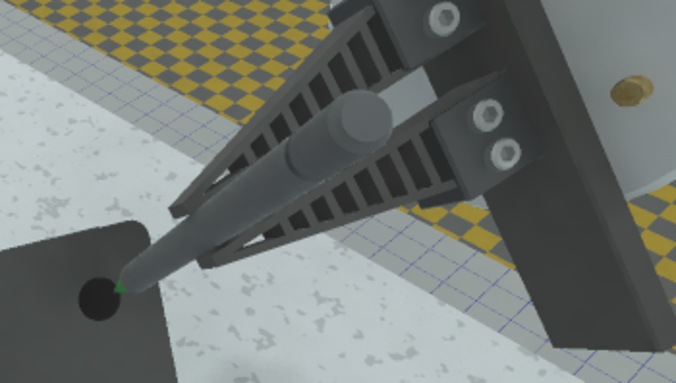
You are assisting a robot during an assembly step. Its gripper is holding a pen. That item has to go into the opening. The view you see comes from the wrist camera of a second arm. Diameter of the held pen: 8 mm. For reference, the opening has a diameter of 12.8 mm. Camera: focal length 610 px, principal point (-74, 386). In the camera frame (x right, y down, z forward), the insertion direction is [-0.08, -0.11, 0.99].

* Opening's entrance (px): (99, 299)
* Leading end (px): (114, 292)
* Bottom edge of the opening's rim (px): (100, 321)
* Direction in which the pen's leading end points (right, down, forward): [0.01, 0.05, 1.00]
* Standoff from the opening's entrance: 3.9 mm
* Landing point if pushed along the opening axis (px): (109, 292)
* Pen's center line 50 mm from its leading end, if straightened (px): (209, 282)
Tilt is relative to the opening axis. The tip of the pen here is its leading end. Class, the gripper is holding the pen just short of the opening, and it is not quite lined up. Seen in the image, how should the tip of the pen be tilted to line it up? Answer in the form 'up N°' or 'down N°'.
up 10°
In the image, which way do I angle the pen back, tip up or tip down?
Tip up
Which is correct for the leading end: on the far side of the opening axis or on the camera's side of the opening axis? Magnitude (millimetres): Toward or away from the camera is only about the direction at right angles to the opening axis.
Far side, 3.0 mm
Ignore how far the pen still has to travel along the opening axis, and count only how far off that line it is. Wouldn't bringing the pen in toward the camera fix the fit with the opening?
Yes
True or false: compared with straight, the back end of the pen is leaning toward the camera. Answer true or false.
true
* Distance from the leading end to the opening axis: 3.5 mm
